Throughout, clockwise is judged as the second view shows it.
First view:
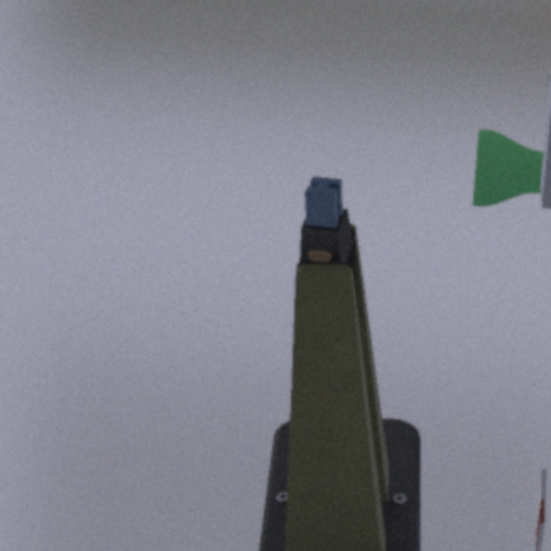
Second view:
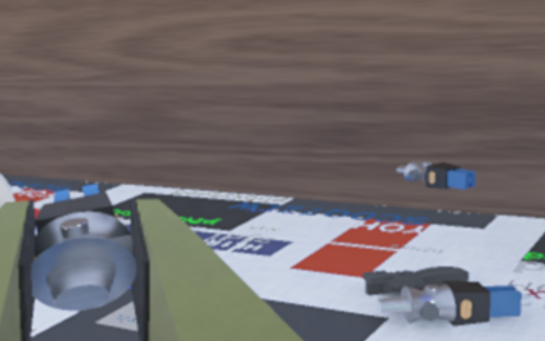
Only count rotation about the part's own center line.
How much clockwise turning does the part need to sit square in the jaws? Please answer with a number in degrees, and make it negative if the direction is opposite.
10.9
